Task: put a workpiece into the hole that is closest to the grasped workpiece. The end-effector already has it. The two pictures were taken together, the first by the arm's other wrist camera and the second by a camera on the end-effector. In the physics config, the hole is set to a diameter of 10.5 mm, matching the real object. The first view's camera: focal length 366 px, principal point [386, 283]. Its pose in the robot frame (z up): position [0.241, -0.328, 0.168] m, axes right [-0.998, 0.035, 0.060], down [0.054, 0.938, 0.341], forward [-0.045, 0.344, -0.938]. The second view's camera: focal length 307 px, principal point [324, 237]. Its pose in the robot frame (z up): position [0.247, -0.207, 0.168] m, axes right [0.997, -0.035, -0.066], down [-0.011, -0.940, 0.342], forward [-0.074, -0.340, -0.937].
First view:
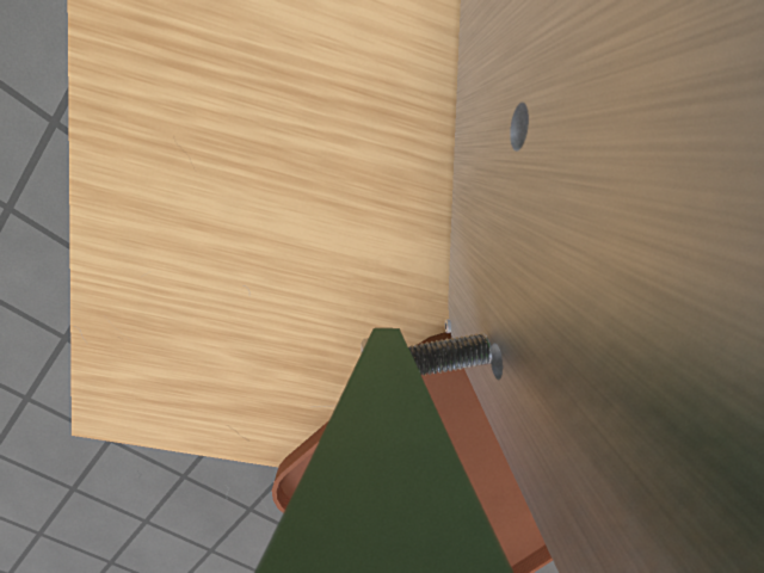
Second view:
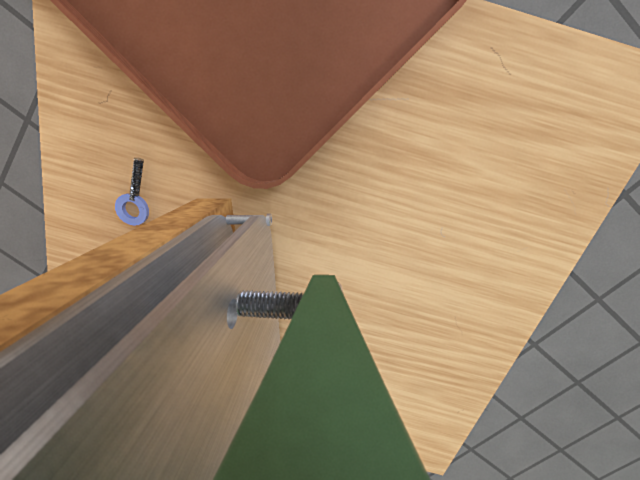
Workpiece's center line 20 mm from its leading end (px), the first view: [423, 359]
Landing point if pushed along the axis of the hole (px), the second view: [239, 303]
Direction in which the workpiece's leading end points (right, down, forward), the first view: [0.98, -0.14, 0.16]
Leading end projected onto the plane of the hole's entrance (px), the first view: [488, 348]

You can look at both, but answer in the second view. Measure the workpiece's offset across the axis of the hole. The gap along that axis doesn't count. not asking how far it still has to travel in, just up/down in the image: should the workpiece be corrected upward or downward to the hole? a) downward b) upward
a

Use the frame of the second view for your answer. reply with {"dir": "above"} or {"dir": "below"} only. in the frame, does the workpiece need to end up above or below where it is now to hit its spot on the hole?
{"dir": "below"}
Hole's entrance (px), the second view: [232, 313]
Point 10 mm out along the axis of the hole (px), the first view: [462, 363]
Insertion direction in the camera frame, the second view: [-1.00, 0.00, 0.07]

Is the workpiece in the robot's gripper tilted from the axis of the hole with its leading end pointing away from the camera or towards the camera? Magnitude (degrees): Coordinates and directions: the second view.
Away, 8 degrees

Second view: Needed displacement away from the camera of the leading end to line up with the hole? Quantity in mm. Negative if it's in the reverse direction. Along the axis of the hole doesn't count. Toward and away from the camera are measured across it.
-6.2
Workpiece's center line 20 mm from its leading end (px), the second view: [292, 305]
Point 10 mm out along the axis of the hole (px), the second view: [260, 314]
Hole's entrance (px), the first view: [496, 361]
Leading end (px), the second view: [241, 303]
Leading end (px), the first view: [485, 348]
